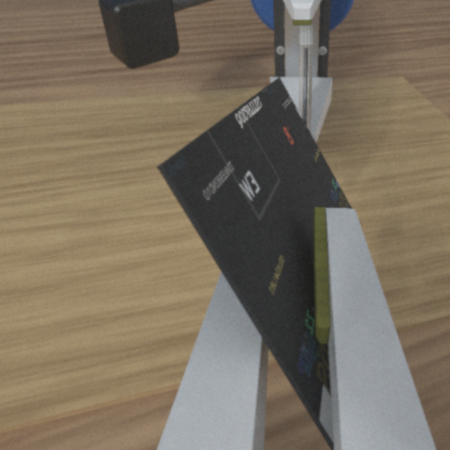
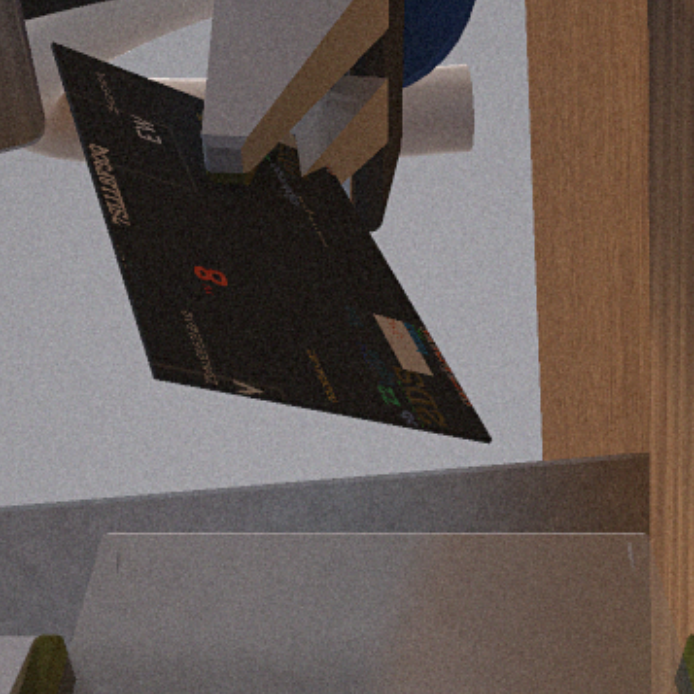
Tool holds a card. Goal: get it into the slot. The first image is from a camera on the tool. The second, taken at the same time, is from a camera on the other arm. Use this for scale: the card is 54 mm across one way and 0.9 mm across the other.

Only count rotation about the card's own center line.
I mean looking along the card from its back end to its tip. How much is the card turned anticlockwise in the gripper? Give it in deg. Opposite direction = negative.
30

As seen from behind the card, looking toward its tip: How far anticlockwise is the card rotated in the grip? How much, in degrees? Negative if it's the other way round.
30

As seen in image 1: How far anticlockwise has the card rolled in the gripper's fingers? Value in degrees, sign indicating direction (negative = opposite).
30

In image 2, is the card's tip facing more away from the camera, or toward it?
toward
